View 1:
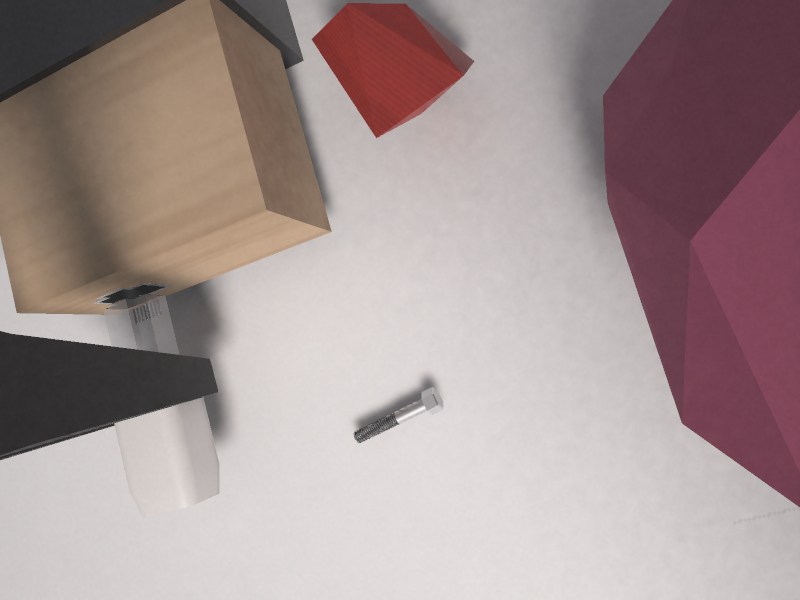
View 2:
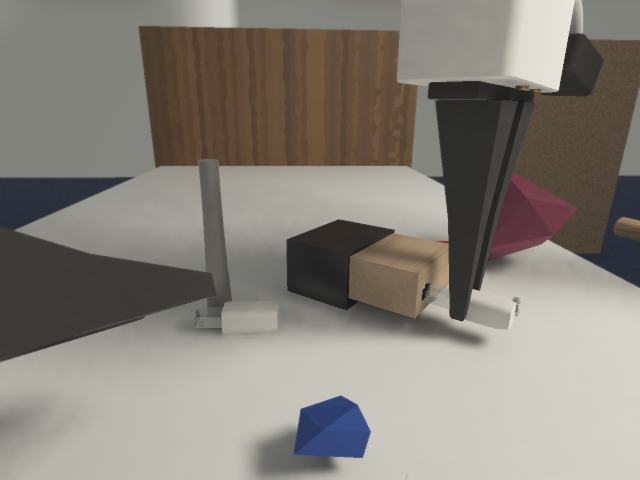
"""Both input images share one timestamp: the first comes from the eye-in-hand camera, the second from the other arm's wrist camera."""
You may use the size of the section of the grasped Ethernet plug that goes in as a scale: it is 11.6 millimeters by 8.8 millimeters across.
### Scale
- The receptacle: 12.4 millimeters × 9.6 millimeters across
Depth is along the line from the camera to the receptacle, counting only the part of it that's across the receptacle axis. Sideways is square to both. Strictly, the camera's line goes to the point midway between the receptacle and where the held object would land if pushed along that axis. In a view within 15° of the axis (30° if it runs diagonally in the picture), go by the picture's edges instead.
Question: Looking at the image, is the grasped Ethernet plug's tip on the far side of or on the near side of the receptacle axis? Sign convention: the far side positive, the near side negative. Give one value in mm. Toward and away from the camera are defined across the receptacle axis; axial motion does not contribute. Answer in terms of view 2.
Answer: 0
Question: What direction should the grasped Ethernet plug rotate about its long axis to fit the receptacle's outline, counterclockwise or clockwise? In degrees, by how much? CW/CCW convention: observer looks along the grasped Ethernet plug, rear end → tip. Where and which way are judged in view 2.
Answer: 0°
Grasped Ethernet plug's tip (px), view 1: (134, 301)
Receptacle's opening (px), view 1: (132, 294)
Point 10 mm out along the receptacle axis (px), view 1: (142, 337)
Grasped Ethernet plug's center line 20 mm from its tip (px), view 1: (154, 388)
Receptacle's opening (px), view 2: (426, 292)
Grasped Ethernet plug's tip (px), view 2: (428, 293)
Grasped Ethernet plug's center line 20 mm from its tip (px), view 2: (462, 302)
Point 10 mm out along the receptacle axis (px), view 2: (442, 296)
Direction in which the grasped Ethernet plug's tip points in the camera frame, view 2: [-0.81, -0.19, 0.55]
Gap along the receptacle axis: 2 mm
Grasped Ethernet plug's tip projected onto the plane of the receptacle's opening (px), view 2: (425, 292)
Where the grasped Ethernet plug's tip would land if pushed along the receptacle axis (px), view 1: (132, 294)
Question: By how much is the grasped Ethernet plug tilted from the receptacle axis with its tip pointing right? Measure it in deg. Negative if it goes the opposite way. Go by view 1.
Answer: 0
